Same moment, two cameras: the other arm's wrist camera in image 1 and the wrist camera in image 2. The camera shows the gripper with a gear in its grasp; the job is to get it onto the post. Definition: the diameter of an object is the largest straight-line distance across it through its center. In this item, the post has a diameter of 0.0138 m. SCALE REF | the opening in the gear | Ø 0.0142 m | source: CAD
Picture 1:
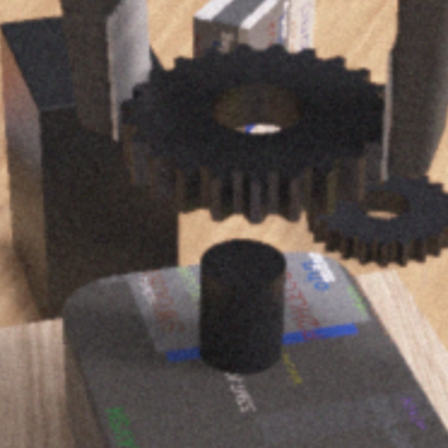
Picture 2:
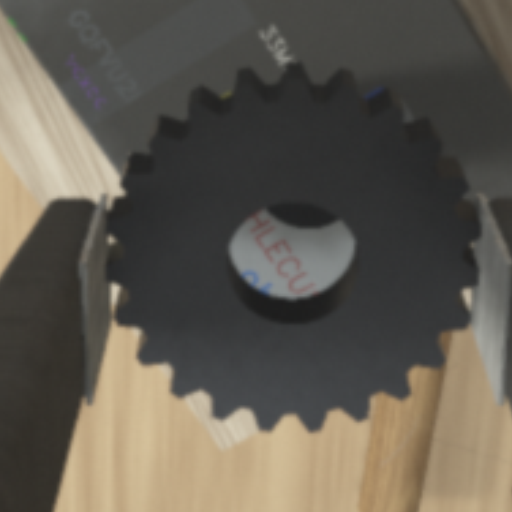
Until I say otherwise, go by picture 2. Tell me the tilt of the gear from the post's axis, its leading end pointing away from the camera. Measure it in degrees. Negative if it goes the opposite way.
1

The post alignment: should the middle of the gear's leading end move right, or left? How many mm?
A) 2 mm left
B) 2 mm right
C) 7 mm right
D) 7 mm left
B

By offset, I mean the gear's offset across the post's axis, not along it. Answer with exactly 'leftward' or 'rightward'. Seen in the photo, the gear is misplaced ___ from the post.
leftward
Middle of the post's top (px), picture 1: (243,262)
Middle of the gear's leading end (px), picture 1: (258,149)
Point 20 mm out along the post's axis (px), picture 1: (246,153)
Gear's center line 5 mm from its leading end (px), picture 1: (257,120)
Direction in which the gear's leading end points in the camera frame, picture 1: [0.03, 0.82, 0.58]
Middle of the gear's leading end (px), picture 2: (291,239)
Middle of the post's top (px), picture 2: (308,178)
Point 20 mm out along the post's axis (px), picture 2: (309,240)
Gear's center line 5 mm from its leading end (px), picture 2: (292,256)
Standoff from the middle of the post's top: 21 mm
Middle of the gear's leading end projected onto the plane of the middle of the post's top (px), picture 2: (292,173)
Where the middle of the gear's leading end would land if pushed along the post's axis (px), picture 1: (254,267)

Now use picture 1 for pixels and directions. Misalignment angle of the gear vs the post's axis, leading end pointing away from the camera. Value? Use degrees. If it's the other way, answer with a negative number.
1

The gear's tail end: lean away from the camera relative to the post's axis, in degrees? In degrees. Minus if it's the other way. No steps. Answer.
-1

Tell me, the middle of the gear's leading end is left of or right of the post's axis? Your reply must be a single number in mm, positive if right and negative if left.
2

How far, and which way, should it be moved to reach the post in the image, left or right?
2 mm left
